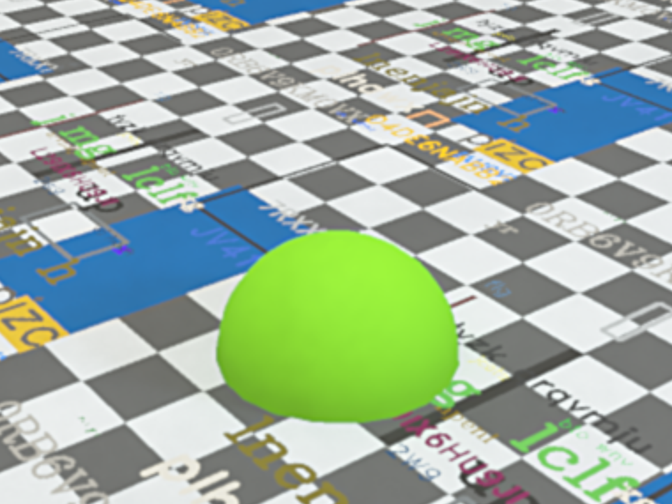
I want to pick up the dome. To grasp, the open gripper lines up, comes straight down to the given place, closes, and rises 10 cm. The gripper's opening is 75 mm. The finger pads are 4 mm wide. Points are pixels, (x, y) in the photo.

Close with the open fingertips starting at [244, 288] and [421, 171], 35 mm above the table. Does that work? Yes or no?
No
